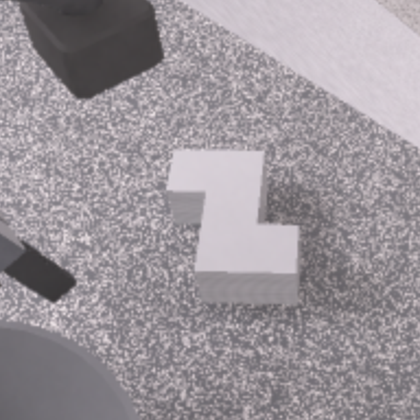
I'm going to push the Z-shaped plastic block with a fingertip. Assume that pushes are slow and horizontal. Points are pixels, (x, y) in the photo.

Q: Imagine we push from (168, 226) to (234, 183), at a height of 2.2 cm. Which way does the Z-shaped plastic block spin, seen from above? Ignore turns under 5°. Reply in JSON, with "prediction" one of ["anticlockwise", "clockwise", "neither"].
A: {"prediction": "clockwise"}
